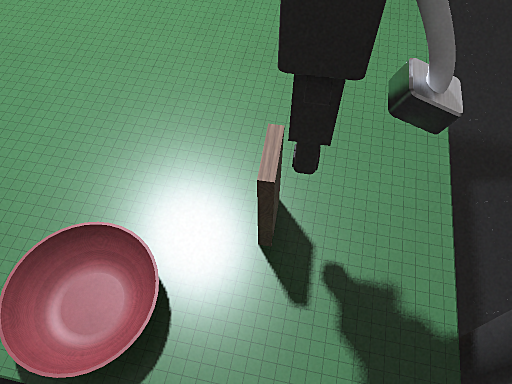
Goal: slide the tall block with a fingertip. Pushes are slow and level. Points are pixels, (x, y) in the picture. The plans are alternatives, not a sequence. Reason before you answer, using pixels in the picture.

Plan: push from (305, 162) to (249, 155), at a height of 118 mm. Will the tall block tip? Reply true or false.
Center of mass: (270, 190)
The push is 118 mm up, and the edge of the base is 7 mm past the center of mass.
Tipping takes table friction over about 0.1, and most tables have more.
Answer: true

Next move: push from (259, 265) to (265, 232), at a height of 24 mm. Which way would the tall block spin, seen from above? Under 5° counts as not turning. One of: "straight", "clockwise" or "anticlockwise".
Center of mass: (270, 190)
The line of the push goes through the center of mass.
That leaves almost no lever to turn it.
Answer: straight
